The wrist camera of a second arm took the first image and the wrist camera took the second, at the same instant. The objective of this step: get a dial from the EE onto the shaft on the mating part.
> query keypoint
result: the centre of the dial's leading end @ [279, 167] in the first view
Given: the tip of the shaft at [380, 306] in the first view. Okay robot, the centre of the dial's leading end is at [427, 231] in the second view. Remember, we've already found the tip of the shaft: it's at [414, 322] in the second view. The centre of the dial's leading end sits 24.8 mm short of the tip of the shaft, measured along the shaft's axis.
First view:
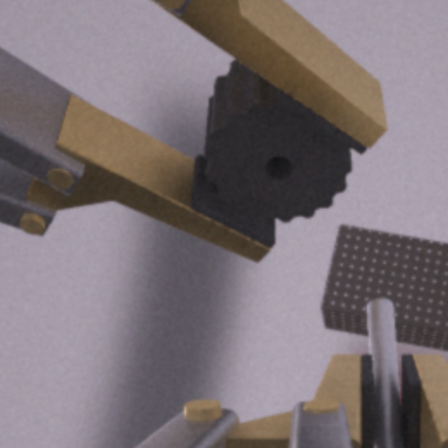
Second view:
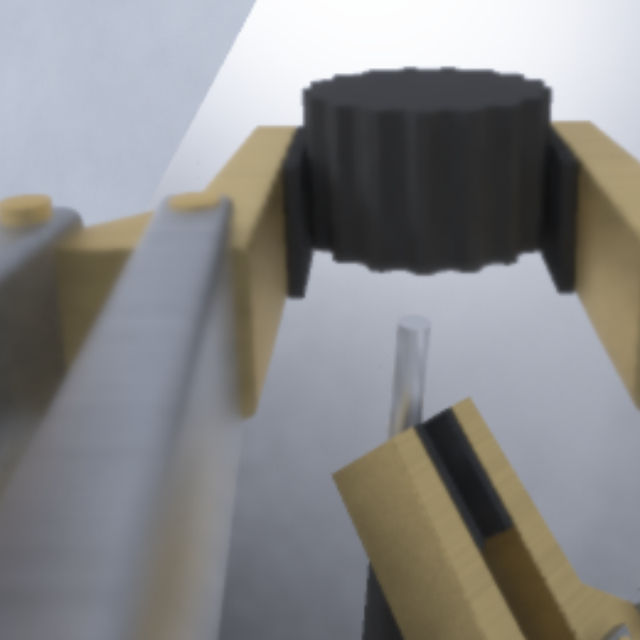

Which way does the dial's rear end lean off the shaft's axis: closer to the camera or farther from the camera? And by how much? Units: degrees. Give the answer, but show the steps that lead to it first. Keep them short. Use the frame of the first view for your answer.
Leading end at [279, 167]
10 mm back along its center line: [278, 137]
If it were straight, that would be at [280, 134]
The difference has a component of 3.4 px farther from the camera
At about 3.7 px/mm, that's 3.4 / 3.7 = 0.9 mm
Its rear end leans asin(0.9 / 10) = 5° that way, so its leading end points closer to the camera
Final answer: 5 deg farther
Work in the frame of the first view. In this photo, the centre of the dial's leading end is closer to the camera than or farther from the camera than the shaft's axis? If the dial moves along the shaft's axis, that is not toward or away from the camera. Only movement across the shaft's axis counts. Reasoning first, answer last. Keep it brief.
The first view: leading end at [279, 167], shaft at [380, 306]
The second view: leading end at [427, 231], shaft at [414, 322]
Let g be the gap along the axis, d the offset away from the first view's camera, and s the offset to the right in the first view
s ≈ -20.5 mm
In the first view it looks 29.9 mm out along the axis: 0.82 g - 0.57 d - 0.05 s = 29.9
In the second view it looks 11.5 mm out along the axis: 0.9 g + 0.25 d + 0.35 s = 11.5
Solving: g = 24.9 mm, d = -14.9 mm
Final answer: Closer
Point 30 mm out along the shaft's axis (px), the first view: [373, 199]
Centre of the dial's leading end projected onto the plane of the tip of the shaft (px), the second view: [410, 404]
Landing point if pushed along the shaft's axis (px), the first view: [275, 262]
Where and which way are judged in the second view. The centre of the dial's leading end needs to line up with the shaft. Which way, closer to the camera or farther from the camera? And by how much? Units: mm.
25.3 mm farther
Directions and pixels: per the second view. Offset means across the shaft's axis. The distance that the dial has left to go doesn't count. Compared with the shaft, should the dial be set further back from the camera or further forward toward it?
Further back
